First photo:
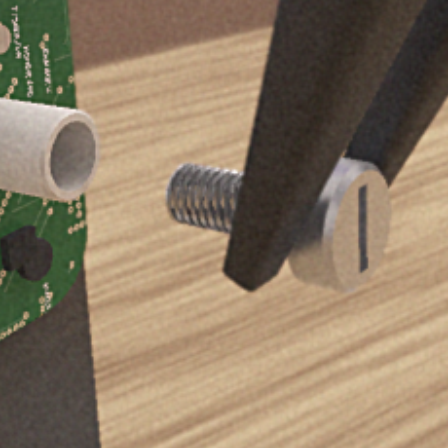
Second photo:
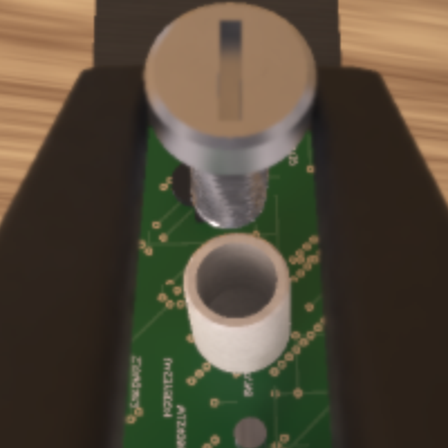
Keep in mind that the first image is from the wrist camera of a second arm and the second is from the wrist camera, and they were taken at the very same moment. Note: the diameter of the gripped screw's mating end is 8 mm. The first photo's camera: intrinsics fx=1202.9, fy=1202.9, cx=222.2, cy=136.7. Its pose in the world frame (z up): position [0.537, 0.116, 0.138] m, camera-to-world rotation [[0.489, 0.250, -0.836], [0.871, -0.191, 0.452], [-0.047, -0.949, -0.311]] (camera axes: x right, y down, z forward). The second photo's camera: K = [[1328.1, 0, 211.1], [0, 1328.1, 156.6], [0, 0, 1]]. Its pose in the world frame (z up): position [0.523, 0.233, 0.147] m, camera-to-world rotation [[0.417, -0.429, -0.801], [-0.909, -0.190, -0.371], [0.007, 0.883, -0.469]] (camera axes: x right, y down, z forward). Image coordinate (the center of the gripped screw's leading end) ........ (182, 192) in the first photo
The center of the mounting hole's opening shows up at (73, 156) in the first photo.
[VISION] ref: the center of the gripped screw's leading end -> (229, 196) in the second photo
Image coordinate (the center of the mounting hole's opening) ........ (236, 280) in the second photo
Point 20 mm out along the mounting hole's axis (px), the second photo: (228, 204)
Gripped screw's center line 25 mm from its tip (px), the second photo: (230, 74)
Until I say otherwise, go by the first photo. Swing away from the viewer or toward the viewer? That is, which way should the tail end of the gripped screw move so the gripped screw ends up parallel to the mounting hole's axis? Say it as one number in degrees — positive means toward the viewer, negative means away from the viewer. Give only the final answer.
-3
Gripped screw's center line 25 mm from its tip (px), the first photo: (357, 227)
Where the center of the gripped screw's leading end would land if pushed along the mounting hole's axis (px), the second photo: (236, 262)
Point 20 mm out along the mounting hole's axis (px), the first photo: (198, 178)
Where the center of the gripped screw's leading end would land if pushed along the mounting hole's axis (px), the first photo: (74, 172)
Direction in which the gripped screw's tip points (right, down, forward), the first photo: [-0.81, -0.13, 0.57]
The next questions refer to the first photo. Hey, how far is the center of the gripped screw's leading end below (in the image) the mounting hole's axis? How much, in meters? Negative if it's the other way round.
+0.0020
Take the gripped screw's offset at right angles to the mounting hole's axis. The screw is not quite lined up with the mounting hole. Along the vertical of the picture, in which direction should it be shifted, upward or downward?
Upward
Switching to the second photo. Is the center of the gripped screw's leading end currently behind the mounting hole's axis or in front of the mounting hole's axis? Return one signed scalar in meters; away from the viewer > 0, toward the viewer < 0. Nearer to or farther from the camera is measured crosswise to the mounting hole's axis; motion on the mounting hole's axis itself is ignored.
+0.0022
